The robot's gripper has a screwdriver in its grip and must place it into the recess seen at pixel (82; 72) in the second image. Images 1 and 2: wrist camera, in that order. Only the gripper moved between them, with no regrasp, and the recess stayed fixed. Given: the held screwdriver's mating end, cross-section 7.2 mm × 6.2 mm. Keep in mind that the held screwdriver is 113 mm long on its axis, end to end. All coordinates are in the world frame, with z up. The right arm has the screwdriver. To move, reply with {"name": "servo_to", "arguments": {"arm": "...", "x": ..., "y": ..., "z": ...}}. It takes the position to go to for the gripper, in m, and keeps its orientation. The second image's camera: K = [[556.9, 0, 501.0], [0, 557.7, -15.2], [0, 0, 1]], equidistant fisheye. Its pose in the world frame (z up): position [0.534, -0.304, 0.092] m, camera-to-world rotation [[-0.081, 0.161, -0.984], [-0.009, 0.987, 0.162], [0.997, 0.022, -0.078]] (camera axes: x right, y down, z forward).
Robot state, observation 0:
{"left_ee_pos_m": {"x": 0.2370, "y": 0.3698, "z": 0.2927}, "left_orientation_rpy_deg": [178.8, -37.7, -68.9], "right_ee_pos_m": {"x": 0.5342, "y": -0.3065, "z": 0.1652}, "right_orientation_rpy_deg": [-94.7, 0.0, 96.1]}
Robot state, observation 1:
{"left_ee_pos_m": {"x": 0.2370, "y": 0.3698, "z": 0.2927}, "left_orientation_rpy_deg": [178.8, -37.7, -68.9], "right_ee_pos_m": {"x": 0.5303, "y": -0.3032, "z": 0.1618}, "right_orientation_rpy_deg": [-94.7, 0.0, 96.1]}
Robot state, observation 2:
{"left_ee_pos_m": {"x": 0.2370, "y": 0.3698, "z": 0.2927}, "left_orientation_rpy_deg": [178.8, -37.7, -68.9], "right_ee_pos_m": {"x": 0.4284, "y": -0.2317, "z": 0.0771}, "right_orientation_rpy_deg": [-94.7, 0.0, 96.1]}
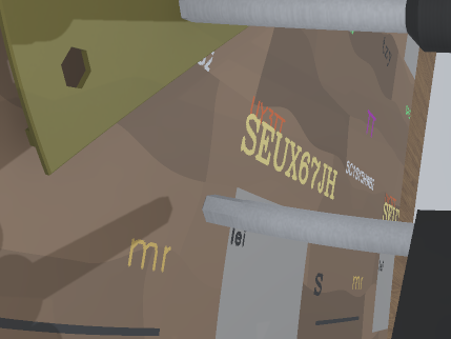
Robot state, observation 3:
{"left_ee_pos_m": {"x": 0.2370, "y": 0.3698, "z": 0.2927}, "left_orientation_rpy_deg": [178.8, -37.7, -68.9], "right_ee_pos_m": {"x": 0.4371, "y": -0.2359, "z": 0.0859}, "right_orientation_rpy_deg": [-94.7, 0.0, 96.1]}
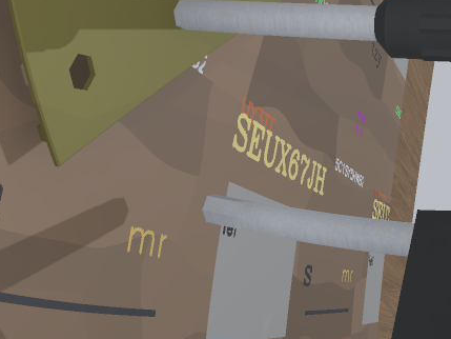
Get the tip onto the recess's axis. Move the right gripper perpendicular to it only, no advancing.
{"name": "servo_to", "arguments": {"arm": "right", "x": 0.4588, "y": -0.2746, "z": 0.0859}}
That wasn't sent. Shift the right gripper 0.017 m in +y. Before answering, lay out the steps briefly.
Now at {"x": 0.4371, "y": -0.2359, "z": 0.0859}
Move by {"x": 0.0000, "y": 0.0170, "z": 0.0000}
x: 0.4371 + 0.0000 = 0.4371
y: -0.2359 + 0.0170 = -0.2189
z: 0.0859 + 0.0000 = 0.0859
Final answer: {"name": "servo_to", "arguments": {"arm": "right", "x": 0.4371, "y": -0.2189, "z": 0.0859}}
